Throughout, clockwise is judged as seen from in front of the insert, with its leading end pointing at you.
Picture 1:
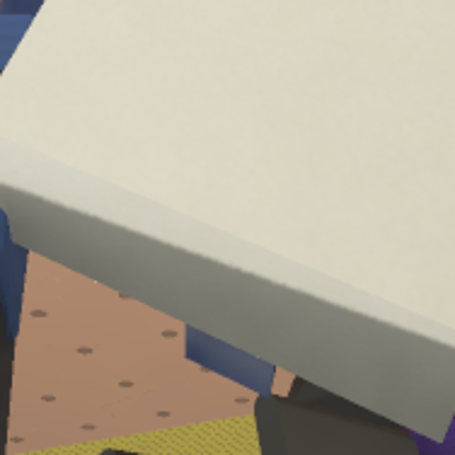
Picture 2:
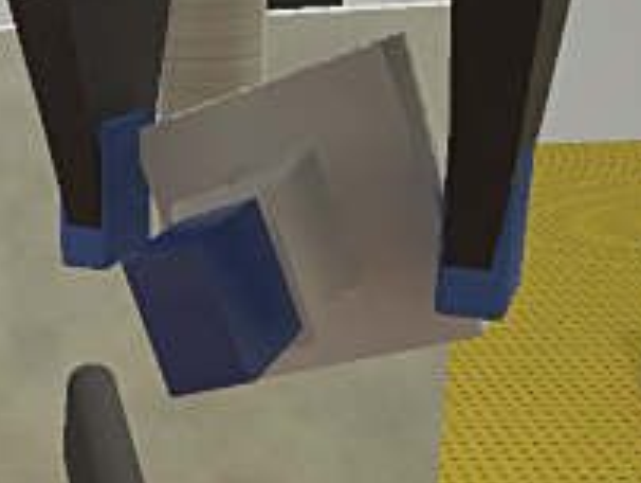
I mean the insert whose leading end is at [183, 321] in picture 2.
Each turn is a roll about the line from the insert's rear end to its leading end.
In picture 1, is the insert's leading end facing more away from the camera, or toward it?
Away
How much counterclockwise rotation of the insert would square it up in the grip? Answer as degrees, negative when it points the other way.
-22
